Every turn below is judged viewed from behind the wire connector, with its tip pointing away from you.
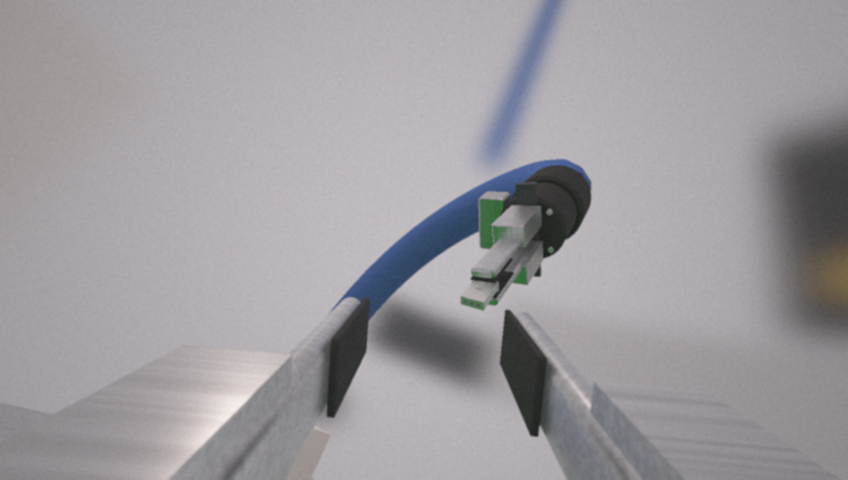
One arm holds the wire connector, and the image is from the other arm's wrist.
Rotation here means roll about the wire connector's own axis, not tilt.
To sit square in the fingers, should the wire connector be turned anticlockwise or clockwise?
clockwise
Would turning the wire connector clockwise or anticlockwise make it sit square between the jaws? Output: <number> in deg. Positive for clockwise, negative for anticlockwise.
7.5
